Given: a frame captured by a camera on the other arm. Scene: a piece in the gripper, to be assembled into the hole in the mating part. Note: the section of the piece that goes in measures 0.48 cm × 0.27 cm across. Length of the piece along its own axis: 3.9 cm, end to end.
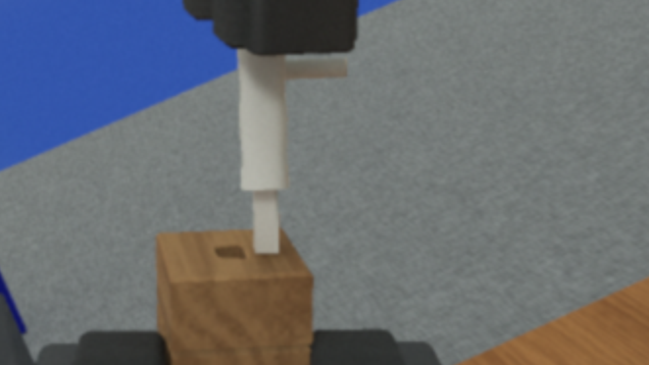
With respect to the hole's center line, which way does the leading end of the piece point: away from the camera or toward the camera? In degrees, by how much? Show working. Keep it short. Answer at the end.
Leading end at (267, 251)
10 mm back along its center line: (264, 158)
If it were straight, that would be at (267, 161)
The difference has a component of 4.2 px away from the camera
At about 2.2 px/mm, that's 4.2 / 2.2 = 1.9 mm
Its tail end leans asin(1.9 / 10) = 11° that way, so its leading end points toward the camera
So: Toward, 11 degrees
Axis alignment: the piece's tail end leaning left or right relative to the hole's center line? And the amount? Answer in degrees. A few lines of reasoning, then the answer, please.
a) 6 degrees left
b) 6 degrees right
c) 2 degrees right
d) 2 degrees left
Leading end at (267, 251)
10 mm back along its center line: (264, 158)
If it were straight, that would be at (267, 161)
The difference has a component of 2.8 px left
At about 9.4 px/mm, that's 2.8 / 9.4 = 0.3 mm
Its tail end leans asin(0.3 / 10) = 2° that way, so its leading end points right
So: d
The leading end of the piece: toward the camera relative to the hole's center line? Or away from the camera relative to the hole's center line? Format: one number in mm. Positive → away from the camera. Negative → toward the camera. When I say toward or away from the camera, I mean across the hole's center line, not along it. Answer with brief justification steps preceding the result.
Leading end at (267, 251), hole at (230, 251)
Gap along the axis ≈ 0.5 mm
Pushed straight in, it lands at (267, 256)
Its miss has a component of 4.6 px toward the camera
Scale that way ≈ 2.77 px/mm
Offset = 4.6 / 2.77 = 1.7 mm
So: -1.7
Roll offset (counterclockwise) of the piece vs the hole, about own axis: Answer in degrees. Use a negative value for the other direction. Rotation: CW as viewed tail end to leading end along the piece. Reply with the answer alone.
-11
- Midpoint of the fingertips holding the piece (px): (262, 26)
